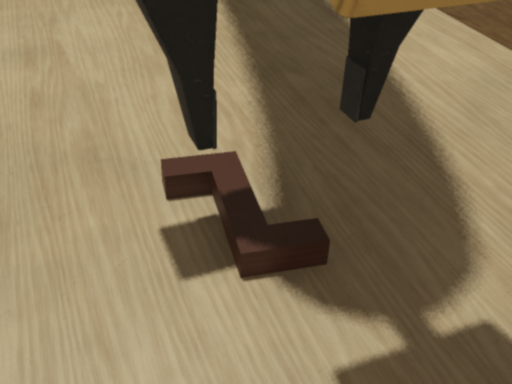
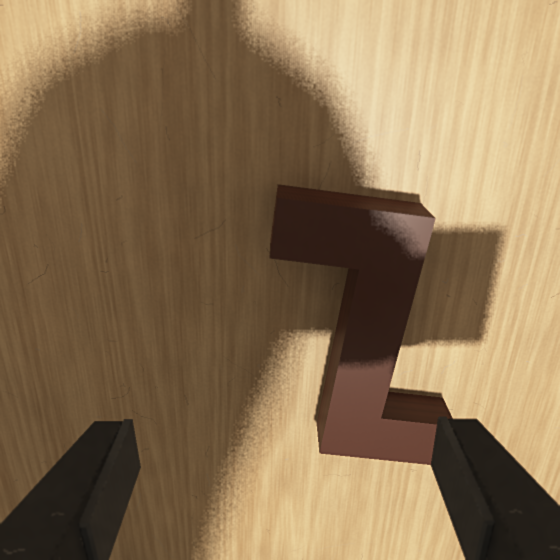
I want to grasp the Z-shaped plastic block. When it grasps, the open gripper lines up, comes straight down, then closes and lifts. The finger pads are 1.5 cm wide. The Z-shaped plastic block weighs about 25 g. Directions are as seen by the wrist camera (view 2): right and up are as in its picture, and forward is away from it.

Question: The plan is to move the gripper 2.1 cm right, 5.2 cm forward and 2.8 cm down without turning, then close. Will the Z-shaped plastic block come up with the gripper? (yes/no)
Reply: no
